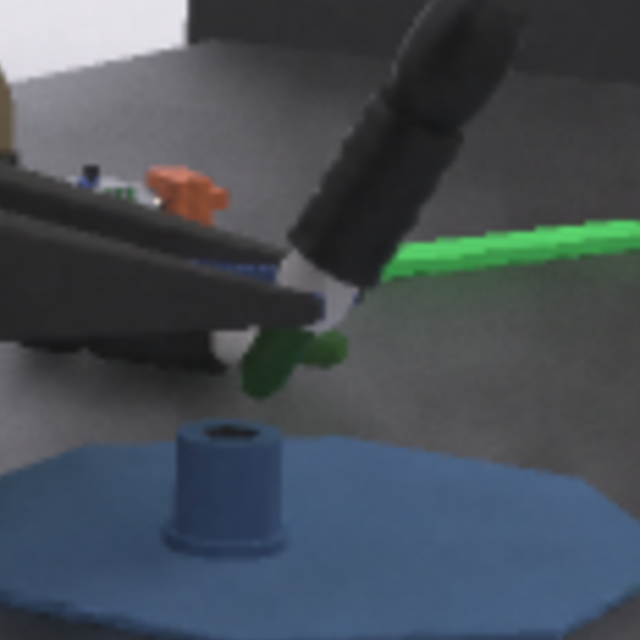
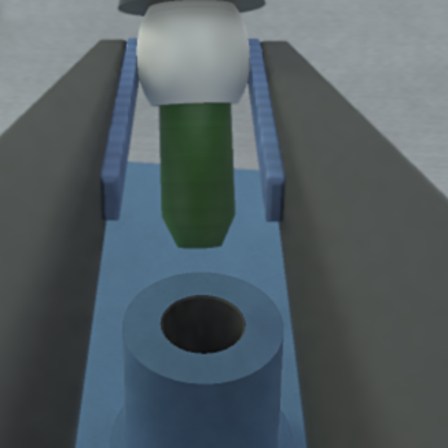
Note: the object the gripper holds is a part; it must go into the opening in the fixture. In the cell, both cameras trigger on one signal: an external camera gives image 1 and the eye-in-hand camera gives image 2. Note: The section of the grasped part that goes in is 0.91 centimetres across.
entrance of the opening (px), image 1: (229, 432)
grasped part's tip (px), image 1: (251, 390)
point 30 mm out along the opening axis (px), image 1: (235, 269)
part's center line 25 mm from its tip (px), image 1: (321, 277)
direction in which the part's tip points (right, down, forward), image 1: [-0.48, 0.77, 0.42]
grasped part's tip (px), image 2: (199, 246)
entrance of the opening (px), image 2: (203, 323)
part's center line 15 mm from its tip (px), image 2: (195, 120)
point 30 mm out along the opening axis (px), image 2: (205, 96)
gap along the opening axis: 8.2 mm
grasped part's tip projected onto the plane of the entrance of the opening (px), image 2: (199, 302)
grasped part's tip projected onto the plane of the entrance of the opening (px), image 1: (250, 435)

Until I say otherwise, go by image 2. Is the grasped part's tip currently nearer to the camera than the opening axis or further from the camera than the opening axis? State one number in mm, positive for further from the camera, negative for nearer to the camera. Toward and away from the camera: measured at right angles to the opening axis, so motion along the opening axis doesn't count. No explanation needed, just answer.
3.8

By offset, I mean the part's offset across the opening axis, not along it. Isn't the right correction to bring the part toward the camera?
Yes

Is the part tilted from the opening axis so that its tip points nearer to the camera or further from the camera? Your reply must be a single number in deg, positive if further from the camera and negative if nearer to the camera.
-29

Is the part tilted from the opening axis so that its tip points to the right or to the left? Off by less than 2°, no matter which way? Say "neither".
right

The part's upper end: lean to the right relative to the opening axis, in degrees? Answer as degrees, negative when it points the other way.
-3

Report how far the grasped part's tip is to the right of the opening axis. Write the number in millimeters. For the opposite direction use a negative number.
-0.5
